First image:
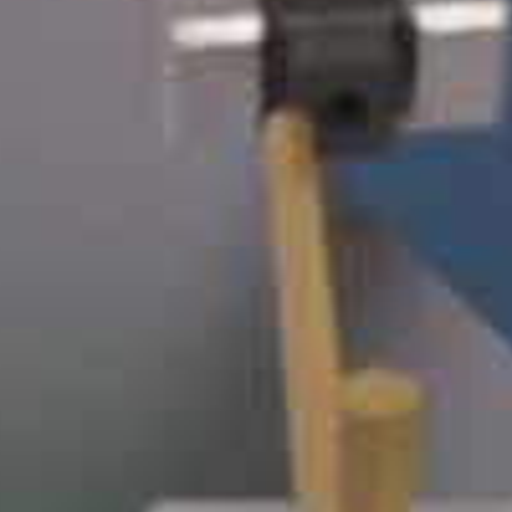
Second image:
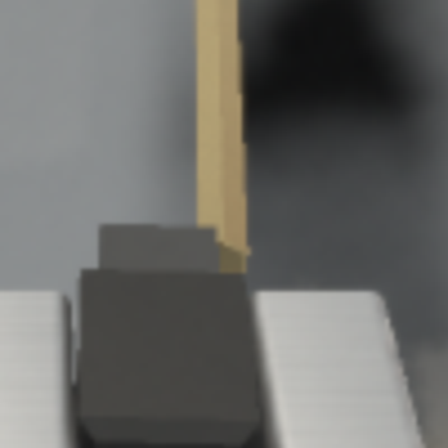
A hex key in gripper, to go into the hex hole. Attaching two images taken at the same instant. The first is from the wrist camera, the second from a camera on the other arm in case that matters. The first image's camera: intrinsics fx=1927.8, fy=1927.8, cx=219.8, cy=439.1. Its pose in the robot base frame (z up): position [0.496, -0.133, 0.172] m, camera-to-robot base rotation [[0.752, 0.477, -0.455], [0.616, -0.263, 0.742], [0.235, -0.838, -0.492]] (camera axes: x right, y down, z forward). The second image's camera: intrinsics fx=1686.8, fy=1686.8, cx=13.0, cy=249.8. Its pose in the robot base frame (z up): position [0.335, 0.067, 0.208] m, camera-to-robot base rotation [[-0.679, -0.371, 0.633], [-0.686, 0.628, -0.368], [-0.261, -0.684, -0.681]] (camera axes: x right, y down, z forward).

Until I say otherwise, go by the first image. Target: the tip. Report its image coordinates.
(286, 129)
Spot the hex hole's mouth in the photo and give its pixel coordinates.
(344, 112)
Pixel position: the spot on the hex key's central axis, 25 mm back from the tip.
(301, 281)
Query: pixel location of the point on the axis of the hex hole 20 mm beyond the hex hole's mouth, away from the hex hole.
(371, 230)
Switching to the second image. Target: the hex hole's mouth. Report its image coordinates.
(154, 273)
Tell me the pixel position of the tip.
(222, 263)
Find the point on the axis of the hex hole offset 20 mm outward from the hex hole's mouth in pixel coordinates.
(149, 130)
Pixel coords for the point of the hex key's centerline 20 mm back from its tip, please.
(218, 120)
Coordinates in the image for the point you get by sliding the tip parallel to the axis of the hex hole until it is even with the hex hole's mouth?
(224, 279)
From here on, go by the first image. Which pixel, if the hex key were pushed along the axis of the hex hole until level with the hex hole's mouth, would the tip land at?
(284, 118)
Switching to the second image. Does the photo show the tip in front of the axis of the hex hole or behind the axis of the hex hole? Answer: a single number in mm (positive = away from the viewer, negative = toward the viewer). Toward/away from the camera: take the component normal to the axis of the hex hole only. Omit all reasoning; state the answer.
1.0
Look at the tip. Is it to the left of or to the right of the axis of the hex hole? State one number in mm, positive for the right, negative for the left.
5.4
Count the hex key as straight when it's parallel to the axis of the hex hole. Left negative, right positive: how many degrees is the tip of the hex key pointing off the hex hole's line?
-2°
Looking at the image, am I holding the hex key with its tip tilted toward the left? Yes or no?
Yes
